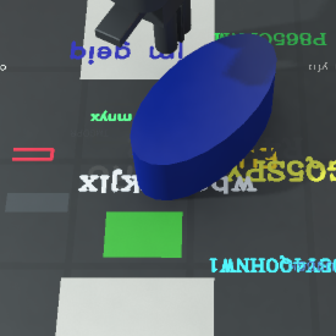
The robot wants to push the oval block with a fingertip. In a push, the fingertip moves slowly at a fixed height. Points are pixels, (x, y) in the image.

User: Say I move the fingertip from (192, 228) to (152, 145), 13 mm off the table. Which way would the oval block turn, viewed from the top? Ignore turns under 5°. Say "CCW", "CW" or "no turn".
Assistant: CW
